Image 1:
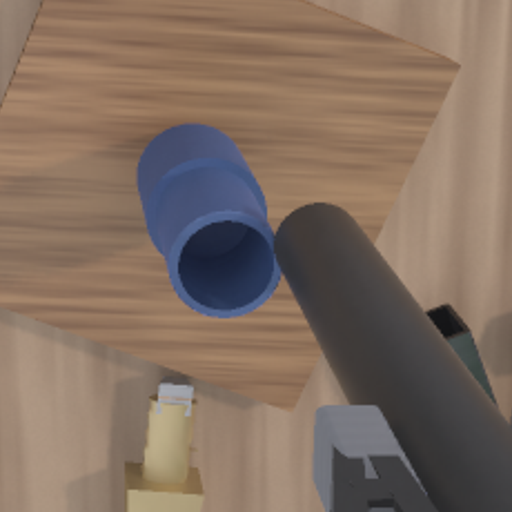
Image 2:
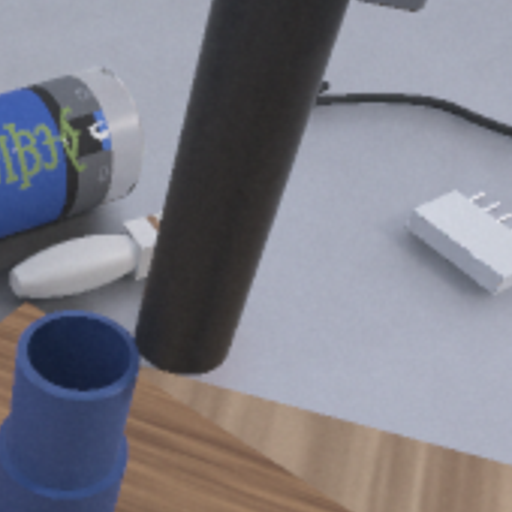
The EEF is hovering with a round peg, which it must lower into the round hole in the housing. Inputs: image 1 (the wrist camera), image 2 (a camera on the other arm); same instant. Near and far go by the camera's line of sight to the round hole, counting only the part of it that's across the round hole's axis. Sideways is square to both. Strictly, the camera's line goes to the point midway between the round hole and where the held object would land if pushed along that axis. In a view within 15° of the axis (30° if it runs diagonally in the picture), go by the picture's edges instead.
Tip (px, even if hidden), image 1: [316, 242]
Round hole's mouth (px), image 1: [226, 265]
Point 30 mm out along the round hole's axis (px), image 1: [256, 343]
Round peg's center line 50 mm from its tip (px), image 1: [406, 385]
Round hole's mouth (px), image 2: [78, 352]
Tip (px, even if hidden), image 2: [180, 343]
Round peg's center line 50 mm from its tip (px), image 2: [258, 73]
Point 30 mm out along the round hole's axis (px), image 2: [103, 211]
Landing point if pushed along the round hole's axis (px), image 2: [177, 355]
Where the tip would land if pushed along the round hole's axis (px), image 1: [312, 236]
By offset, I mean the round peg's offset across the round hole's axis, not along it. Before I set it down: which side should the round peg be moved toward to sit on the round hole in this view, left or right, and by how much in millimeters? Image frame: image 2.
Left, 17 millimeters
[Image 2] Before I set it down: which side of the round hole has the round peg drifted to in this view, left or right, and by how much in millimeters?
Right, 17 millimeters
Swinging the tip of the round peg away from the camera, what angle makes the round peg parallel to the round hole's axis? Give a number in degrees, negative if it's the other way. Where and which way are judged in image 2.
0
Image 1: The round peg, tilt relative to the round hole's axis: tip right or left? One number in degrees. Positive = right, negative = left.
0
